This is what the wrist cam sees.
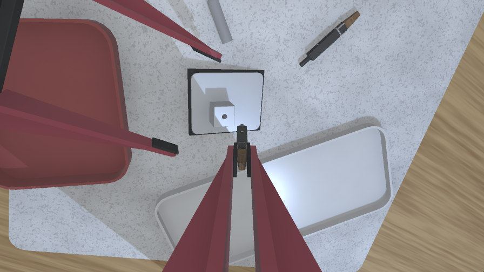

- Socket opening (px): [224, 116]
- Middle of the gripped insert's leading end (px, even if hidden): [242, 126]
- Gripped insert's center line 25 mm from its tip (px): [242, 137]
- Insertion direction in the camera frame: [-0.33, -0.35, 0.88]
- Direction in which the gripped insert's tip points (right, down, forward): [0.00, -0.33, 0.94]
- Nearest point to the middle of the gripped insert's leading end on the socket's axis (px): [241, 134]
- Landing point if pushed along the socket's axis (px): [225, 110]
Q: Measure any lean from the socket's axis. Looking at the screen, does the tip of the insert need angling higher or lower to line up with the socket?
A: Higher
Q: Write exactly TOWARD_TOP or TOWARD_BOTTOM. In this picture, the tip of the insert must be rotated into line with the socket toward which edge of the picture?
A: TOWARD_TOP
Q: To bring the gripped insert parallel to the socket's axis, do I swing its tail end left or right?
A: Right
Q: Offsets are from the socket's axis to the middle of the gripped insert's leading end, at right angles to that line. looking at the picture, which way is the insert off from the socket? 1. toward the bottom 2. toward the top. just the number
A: 2
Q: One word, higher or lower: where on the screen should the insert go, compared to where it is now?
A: lower
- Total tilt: 20 degrees
